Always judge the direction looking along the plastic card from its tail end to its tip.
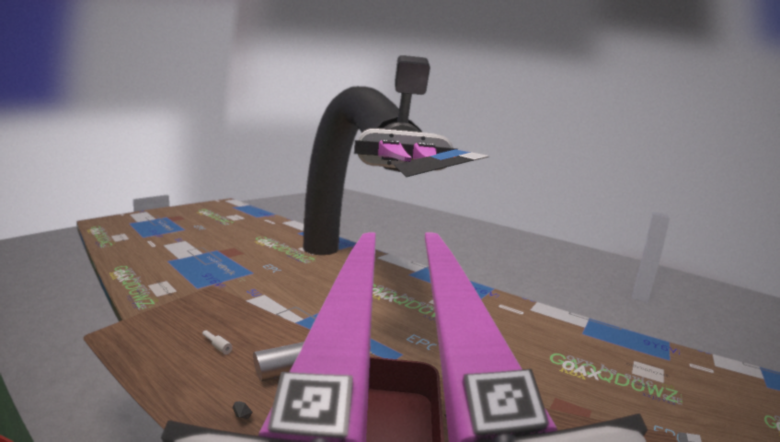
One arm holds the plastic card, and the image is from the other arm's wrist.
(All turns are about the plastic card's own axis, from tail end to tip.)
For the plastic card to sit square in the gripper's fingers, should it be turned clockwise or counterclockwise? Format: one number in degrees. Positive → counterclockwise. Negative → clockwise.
+19
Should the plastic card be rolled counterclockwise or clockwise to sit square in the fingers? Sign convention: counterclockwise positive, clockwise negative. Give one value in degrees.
+19
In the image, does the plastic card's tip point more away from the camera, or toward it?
toward
